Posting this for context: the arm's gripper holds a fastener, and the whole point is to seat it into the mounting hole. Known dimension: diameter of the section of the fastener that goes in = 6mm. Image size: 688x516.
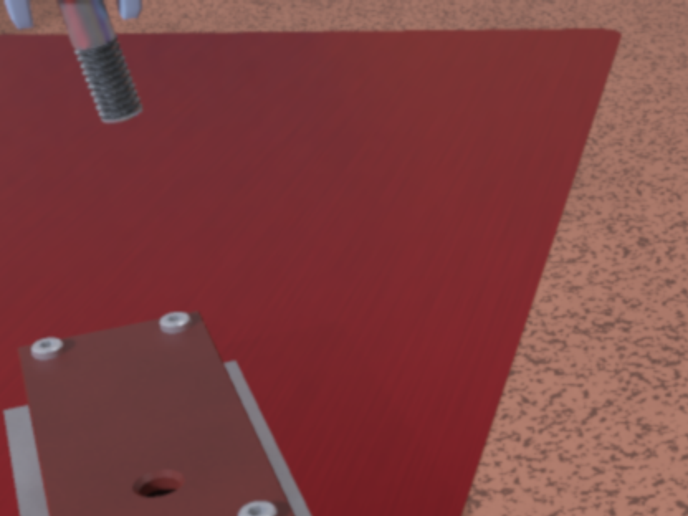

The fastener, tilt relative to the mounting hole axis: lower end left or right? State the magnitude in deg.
8.4° right
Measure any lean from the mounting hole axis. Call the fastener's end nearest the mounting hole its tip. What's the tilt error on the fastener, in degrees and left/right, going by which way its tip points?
8.4° right
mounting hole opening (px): (158, 483)
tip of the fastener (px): (122, 115)
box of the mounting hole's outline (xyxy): [137, 472, 178, 494]
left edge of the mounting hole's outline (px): (137, 487)
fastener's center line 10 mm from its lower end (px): (95, 43)
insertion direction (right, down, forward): [0.05, 0.84, 0.55]
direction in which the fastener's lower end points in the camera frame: [0.18, 0.79, 0.58]
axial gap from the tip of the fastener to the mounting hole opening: 58.7 mm
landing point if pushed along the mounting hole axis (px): (200, 476)
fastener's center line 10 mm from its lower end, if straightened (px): (106, 41)
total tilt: 8.4°
